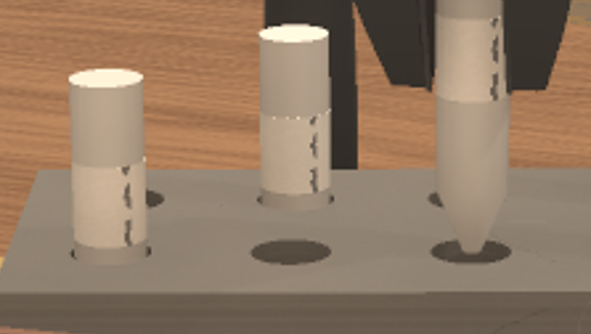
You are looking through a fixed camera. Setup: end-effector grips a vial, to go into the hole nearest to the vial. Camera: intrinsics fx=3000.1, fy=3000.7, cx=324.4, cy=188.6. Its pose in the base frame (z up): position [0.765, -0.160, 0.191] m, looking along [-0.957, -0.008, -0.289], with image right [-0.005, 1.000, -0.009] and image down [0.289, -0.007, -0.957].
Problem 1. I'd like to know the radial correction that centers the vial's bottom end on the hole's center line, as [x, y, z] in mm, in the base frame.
[0.0, -0.2, 0.0]
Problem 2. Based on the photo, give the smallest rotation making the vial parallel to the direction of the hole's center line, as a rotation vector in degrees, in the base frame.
[0, 0, 0]
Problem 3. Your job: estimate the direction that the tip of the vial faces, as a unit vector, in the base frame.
[0.00, 0.00, -1.00]
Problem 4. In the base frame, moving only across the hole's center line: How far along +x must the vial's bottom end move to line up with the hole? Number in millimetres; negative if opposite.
0.0
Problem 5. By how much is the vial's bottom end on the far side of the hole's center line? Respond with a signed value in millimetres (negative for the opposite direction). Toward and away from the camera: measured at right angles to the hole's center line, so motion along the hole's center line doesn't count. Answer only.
0.0
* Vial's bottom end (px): (471, 250)
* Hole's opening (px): (470, 251)
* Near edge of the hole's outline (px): (470, 264)
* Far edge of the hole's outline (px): (471, 239)
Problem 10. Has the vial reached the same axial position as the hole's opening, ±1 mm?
Yes
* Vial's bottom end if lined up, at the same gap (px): (470, 250)
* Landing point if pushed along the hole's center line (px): (471, 251)
